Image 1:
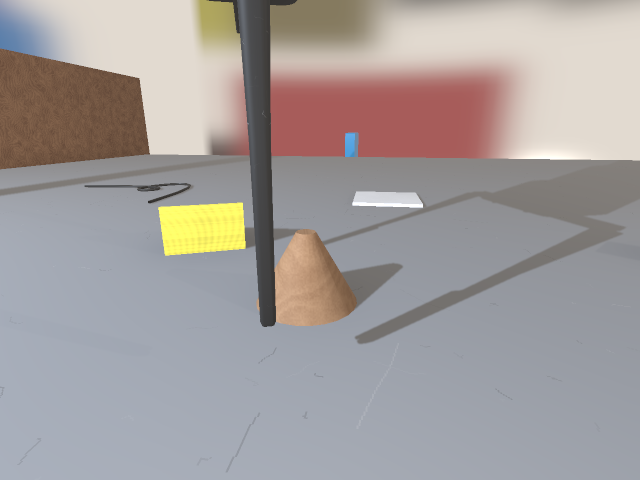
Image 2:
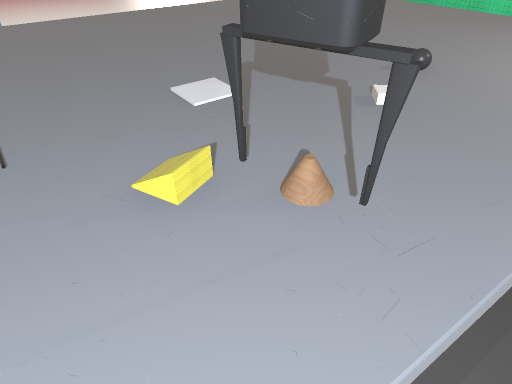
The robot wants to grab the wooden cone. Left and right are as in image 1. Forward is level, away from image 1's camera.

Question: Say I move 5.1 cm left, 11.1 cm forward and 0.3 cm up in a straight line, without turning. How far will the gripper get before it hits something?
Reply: About 2.8 cm
